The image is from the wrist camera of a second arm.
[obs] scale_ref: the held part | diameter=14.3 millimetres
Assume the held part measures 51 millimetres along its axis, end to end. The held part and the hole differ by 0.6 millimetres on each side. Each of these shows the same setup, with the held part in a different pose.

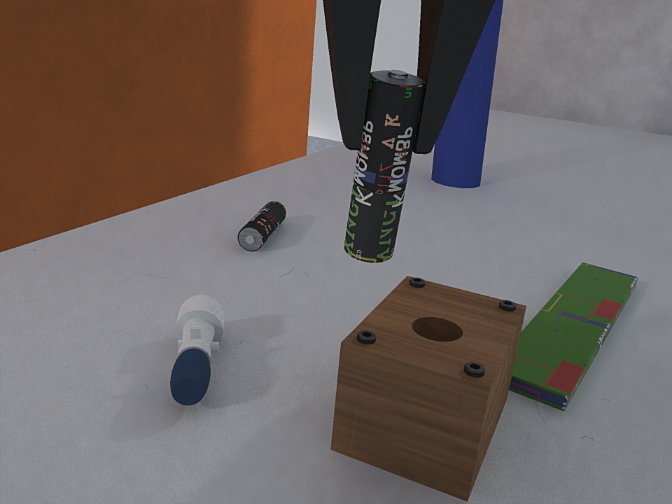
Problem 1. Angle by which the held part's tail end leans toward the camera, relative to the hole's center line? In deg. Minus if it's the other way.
8
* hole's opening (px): (437, 328)
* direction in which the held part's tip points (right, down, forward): [-0.12, 0.86, 0.49]

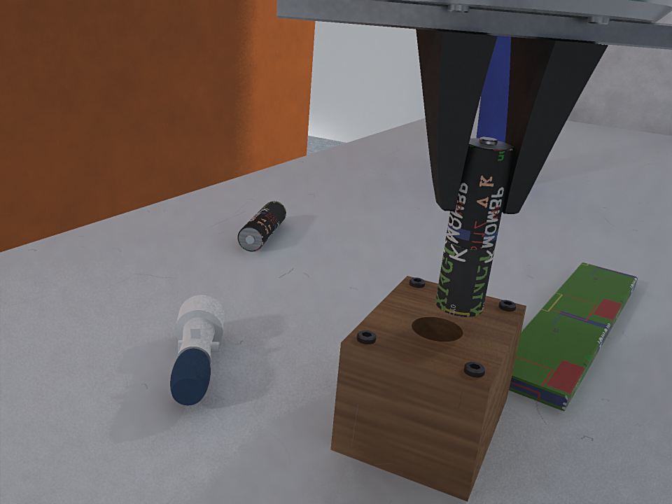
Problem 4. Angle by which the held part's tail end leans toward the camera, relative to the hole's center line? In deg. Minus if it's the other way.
0
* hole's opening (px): (437, 328)
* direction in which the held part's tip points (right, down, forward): [-0.09, 0.93, 0.36]

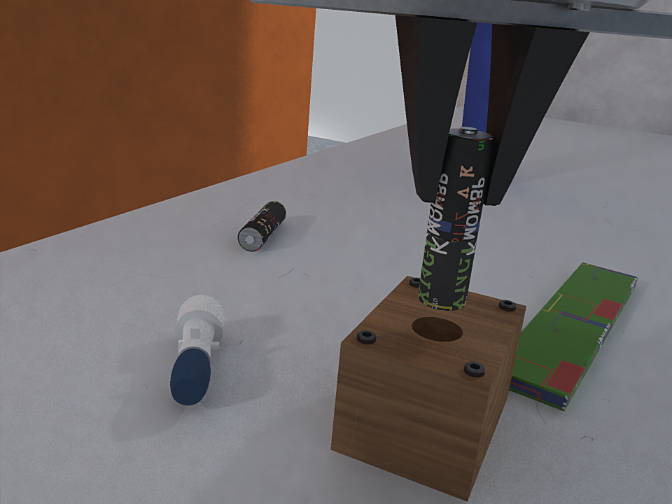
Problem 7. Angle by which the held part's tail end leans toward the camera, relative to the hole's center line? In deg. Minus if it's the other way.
0
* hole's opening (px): (437, 328)
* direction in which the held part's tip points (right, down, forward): [-0.08, 0.93, 0.36]

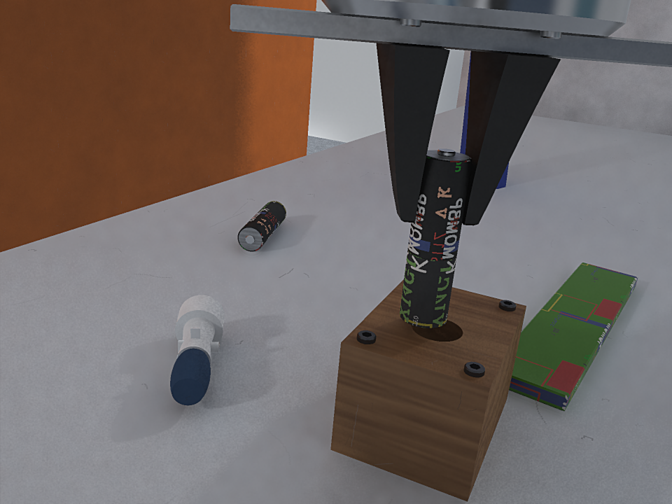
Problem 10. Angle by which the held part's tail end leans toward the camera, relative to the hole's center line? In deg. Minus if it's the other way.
-1
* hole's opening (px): (437, 328)
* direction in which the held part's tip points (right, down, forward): [-0.08, 0.94, 0.34]

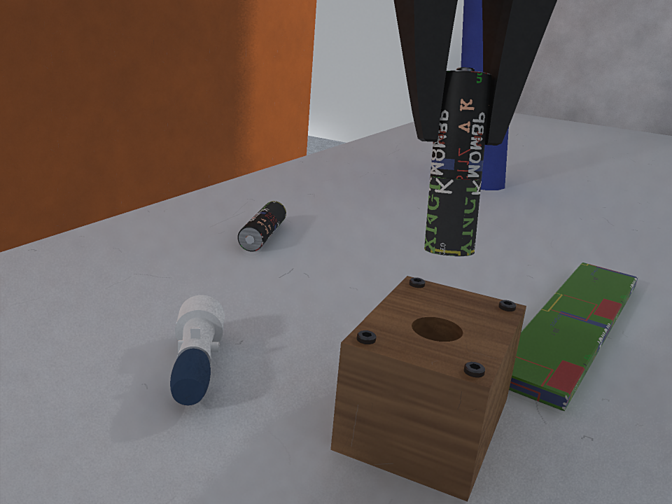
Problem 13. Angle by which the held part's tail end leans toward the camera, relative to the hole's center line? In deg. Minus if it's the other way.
-10
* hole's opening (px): (437, 328)
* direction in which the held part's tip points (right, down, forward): [-0.06, 0.98, 0.17]

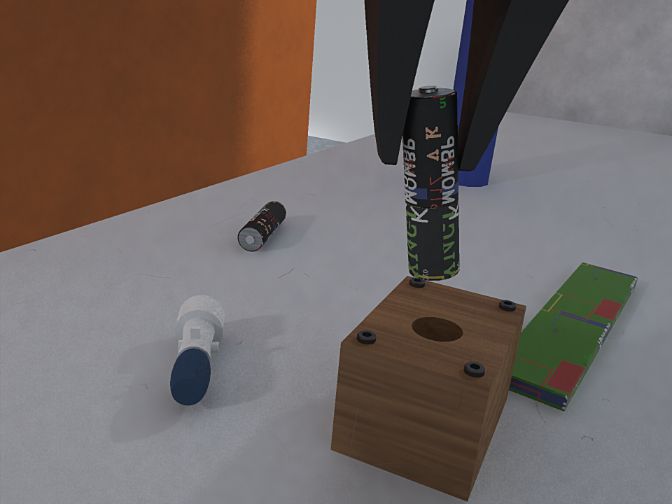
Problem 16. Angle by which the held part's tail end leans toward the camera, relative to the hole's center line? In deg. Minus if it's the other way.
3
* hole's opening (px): (437, 328)
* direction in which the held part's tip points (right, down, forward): [0.09, 0.92, 0.38]

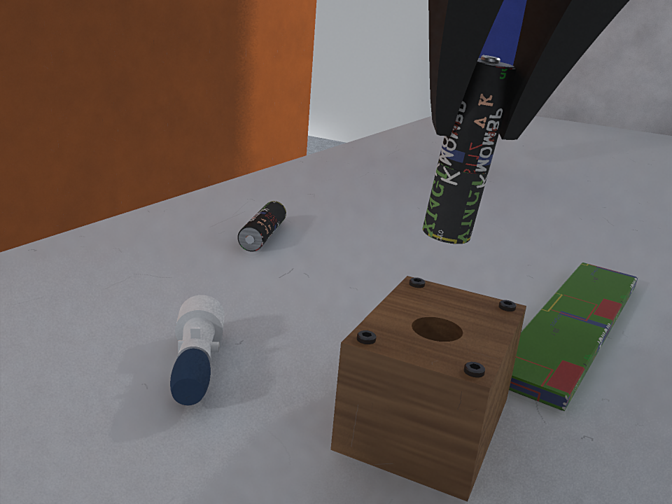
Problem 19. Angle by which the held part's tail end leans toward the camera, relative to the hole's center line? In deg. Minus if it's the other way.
2
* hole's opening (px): (437, 328)
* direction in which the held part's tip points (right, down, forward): [-0.16, 0.90, 0.40]

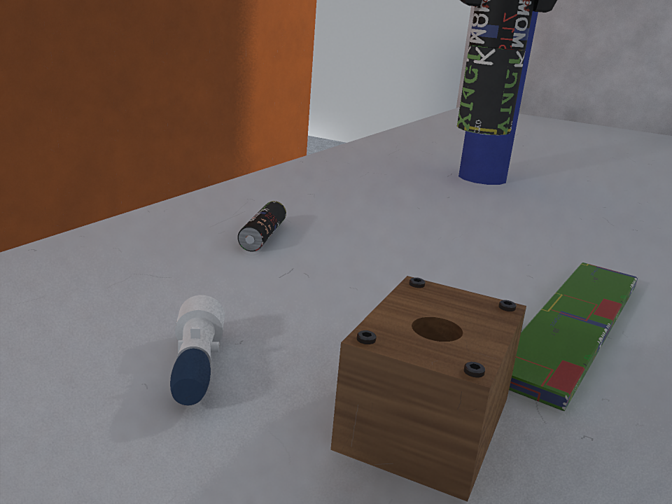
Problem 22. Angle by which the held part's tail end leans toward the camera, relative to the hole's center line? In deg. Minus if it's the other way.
0
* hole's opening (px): (437, 328)
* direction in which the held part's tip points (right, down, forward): [-0.08, 0.93, 0.36]
